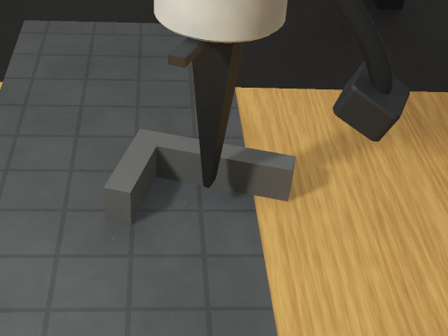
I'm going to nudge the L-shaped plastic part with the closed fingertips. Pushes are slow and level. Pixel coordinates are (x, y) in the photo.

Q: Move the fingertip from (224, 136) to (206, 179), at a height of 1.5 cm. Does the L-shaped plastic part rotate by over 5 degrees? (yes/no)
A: yes
